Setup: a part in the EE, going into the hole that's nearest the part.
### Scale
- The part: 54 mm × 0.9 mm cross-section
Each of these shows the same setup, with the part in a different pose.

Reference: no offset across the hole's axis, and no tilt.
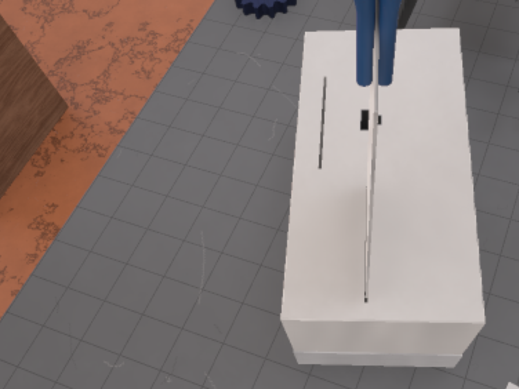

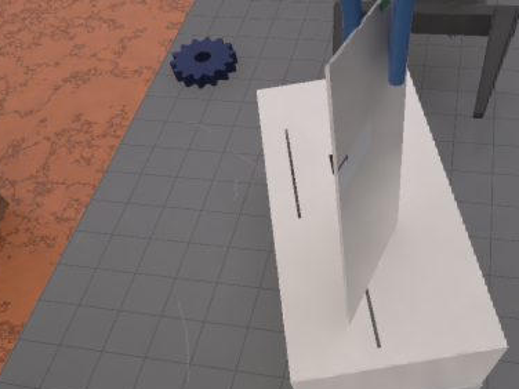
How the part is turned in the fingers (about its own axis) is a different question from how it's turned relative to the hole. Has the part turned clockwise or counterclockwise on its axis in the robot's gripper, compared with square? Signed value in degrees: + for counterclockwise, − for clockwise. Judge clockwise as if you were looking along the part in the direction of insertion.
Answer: -20

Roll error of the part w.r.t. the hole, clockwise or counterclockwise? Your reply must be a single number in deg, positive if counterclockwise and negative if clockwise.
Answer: -31

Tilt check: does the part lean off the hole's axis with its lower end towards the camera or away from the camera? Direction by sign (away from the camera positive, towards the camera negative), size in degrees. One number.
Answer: -8

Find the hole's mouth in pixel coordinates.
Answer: (365,283)

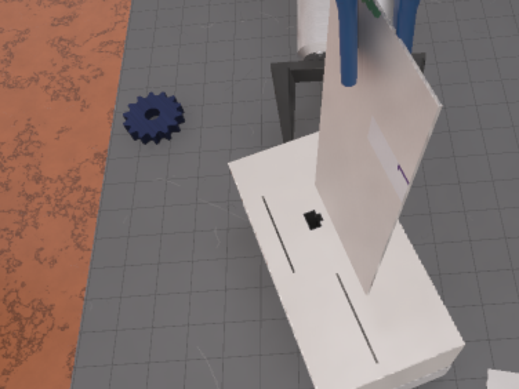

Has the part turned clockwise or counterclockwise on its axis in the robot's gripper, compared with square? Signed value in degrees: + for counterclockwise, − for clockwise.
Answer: 24

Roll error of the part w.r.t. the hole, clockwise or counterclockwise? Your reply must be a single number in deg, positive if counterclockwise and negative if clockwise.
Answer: 0

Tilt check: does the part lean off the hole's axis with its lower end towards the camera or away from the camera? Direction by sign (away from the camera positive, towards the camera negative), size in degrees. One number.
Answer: -1

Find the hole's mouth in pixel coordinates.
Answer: (356,316)

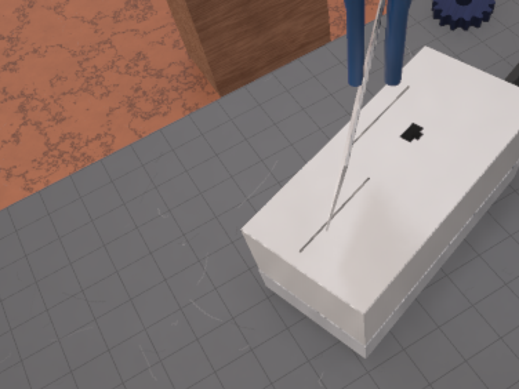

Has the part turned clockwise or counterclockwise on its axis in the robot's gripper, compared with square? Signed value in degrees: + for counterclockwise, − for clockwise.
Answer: -12

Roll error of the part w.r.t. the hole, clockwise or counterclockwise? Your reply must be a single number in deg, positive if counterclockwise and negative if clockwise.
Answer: 26

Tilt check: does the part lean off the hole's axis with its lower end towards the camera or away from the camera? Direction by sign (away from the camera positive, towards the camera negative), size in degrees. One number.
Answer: 27

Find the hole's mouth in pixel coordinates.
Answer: (335,213)

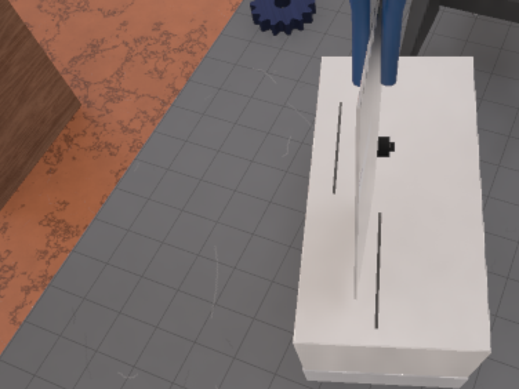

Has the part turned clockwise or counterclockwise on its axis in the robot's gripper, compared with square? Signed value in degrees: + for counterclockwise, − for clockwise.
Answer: -7

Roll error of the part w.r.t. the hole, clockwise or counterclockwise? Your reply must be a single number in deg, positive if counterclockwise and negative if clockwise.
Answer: -6

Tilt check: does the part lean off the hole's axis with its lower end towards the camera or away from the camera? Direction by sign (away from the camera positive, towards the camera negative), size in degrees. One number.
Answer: -1

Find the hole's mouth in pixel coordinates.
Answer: (378,267)

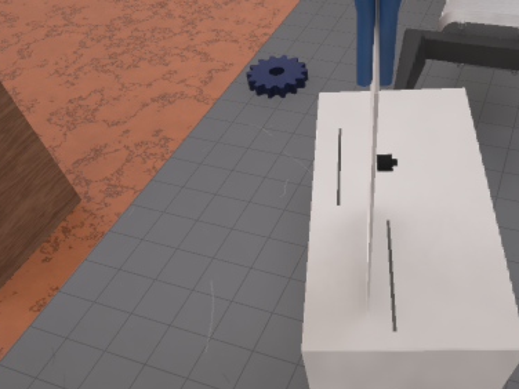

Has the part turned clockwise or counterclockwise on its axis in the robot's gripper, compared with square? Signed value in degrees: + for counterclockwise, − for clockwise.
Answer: 0

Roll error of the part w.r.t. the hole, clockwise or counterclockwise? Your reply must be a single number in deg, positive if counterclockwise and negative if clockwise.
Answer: -1

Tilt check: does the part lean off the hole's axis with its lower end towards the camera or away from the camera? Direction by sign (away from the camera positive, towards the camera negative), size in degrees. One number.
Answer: 5

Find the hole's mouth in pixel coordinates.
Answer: (391,271)

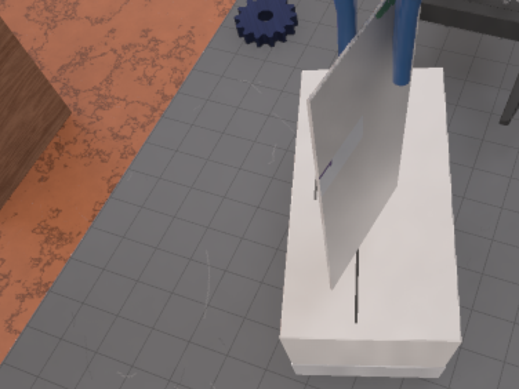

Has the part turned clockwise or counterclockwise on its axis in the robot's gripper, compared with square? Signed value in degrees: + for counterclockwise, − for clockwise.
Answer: -28

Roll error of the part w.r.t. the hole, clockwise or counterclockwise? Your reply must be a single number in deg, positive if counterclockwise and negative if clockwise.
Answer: -28

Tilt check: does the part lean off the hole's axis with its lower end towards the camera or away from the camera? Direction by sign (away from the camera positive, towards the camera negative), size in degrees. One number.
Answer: 0

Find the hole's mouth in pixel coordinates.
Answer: (357,267)

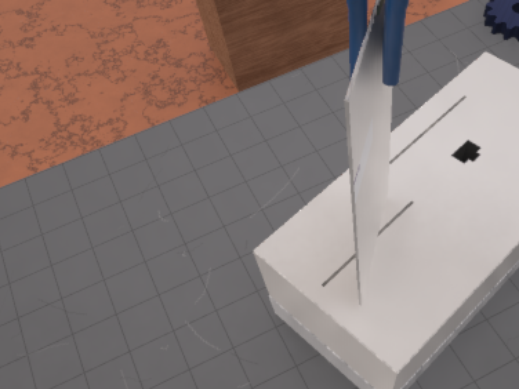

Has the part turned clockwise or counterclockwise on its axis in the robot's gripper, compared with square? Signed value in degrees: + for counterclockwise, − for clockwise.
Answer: -11

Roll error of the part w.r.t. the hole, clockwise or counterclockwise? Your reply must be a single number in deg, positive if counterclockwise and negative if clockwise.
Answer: 30

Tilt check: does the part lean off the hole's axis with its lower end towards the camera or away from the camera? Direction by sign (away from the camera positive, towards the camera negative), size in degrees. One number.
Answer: -1

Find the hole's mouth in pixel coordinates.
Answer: (369,242)
